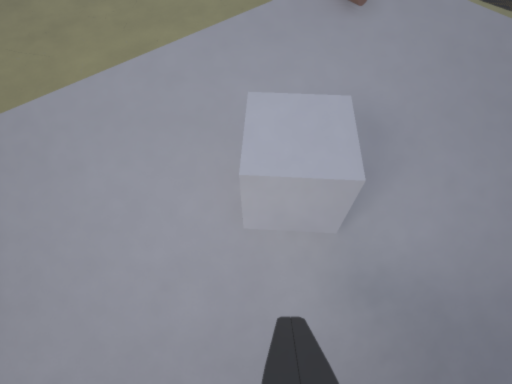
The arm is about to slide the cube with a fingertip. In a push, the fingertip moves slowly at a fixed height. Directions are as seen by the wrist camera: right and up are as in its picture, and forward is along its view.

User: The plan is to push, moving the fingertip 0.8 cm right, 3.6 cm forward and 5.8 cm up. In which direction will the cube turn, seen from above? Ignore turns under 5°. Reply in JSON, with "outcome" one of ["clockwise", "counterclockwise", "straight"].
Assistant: {"outcome": "straight"}

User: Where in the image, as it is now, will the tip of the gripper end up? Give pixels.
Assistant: (297, 150)

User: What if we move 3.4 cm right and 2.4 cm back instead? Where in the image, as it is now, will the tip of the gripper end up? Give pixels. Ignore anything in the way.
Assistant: (454, 372)

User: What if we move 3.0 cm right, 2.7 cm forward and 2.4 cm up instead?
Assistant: (358, 233)

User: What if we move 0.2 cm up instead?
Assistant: (289, 316)

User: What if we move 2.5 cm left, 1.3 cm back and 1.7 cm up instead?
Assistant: (200, 279)
